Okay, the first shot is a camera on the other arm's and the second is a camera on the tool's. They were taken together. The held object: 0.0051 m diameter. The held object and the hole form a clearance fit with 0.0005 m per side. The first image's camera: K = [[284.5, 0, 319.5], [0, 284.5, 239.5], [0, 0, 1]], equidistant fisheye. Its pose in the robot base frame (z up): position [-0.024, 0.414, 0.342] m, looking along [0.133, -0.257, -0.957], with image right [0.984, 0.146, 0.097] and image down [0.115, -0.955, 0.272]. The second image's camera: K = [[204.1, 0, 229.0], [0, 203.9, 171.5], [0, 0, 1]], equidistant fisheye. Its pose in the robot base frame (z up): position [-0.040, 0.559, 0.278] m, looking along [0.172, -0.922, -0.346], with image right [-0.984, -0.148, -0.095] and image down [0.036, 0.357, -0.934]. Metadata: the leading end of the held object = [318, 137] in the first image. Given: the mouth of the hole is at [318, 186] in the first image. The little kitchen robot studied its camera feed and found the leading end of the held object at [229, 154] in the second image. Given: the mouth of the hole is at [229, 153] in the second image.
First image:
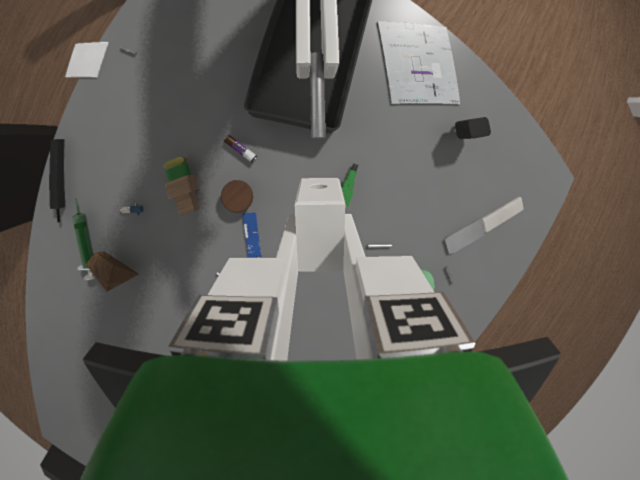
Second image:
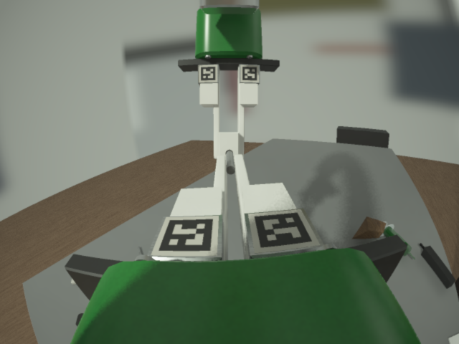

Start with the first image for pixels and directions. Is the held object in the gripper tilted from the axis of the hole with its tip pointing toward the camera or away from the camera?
Toward
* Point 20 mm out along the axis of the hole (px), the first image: [318, 133]
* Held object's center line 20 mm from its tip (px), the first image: [317, 84]
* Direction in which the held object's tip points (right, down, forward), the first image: [0.02, 0.96, 0.27]
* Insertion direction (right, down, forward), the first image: [0.01, 0.88, 0.47]
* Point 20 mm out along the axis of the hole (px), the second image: [229, 155]
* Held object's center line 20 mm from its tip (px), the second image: [230, 163]
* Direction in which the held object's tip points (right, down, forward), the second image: [-0.02, -0.36, 0.93]
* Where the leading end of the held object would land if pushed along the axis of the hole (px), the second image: [229, 153]
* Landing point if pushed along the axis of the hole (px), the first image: [318, 186]
